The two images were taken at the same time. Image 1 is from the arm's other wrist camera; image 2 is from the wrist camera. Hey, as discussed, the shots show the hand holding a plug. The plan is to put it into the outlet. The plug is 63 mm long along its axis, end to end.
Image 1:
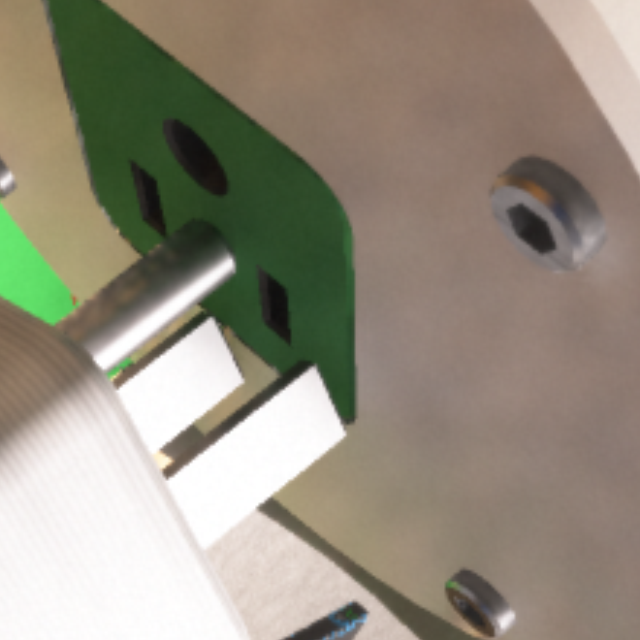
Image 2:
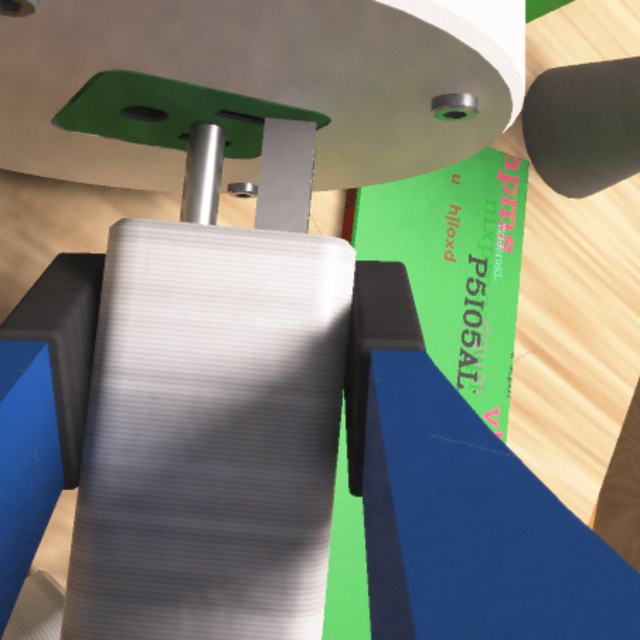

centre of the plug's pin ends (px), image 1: (249, 311)
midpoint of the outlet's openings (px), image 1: (203, 210)
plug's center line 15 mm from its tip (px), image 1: (82, 442)
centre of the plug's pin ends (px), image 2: (253, 129)
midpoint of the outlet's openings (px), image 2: (188, 122)
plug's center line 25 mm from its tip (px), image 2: (233, 320)
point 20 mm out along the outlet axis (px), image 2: (180, 274)
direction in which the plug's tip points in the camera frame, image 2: [0.09, -0.99, 0.10]
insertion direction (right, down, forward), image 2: [0.03, -0.99, 0.11]
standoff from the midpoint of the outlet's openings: 0.6 mm
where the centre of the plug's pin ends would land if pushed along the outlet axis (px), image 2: (253, 125)
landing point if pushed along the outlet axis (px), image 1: (255, 305)

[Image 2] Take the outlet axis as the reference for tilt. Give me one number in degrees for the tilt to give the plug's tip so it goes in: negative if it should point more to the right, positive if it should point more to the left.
+3.4°

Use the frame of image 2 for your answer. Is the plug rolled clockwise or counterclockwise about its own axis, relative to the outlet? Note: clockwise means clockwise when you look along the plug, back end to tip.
counterclockwise

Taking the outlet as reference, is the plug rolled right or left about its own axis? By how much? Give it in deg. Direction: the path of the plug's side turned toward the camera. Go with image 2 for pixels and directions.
left, 30.6 deg

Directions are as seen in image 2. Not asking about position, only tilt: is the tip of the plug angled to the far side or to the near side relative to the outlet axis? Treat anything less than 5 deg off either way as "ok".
ok

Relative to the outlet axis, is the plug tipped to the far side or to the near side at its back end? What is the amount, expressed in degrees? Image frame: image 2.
far side, 1.0 deg
